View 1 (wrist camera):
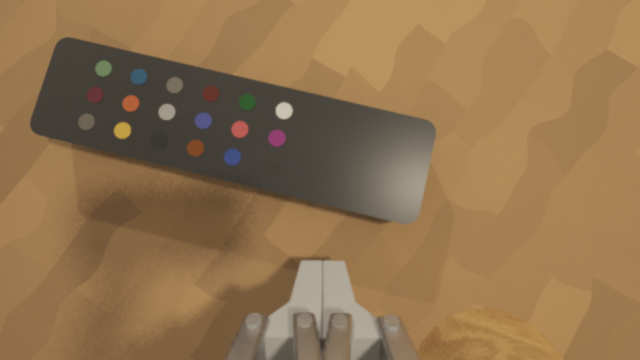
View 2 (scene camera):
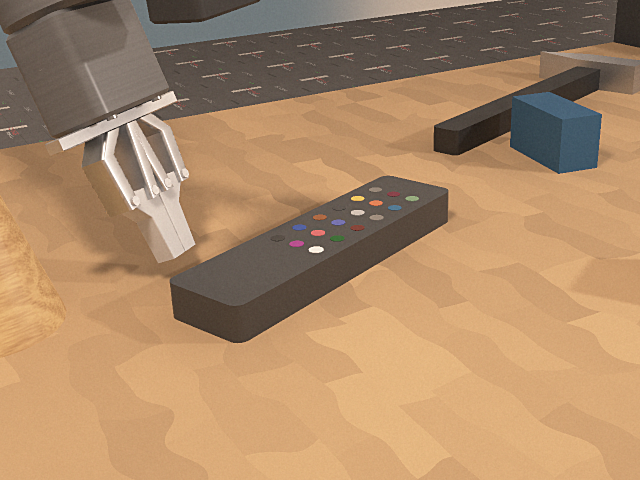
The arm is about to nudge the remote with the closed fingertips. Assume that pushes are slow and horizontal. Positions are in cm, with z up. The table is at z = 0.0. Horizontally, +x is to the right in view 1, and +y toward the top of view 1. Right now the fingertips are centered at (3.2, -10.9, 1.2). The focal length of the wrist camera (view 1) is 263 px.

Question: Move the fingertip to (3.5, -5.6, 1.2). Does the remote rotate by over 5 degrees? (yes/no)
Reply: yes

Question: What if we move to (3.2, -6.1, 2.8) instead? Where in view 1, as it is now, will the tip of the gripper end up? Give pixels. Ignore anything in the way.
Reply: (322, 153)

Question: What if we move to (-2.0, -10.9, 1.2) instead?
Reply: (201, 271)

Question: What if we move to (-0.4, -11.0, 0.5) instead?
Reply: (243, 271)

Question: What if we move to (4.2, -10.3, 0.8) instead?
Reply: (345, 256)

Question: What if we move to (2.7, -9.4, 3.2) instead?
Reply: (308, 245)
